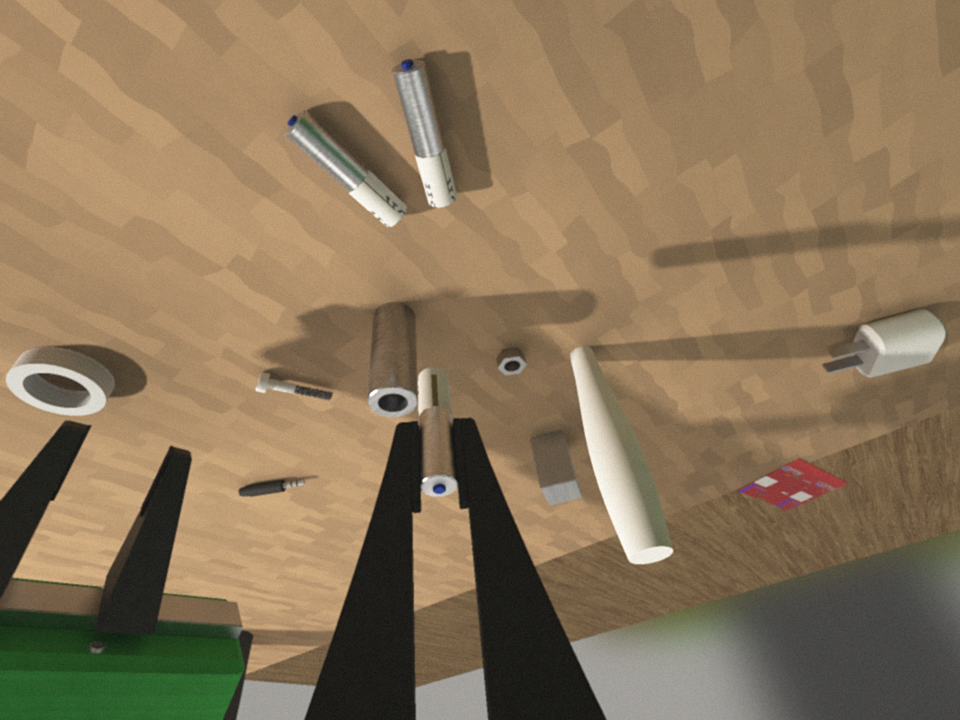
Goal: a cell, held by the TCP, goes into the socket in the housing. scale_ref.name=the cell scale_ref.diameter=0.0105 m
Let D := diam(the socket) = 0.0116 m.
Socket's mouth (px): (392, 403)
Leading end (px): (433, 377)
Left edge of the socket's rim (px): (377, 403)
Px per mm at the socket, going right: 2.6
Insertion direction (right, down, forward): [-0.11, -0.73, 0.68]
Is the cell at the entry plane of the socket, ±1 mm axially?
No
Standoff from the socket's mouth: 8.5 mm
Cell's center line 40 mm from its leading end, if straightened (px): (439, 482)
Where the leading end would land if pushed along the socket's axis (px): (432, 359)
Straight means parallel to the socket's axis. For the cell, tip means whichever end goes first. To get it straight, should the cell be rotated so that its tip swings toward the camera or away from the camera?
Toward the camera
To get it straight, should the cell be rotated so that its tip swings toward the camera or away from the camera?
Toward the camera
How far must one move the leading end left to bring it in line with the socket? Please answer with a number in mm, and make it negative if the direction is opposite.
14.7
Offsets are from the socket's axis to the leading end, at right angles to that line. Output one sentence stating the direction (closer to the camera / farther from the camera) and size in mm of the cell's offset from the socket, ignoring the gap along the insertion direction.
The cell is 24.2 mm closer to the camera.
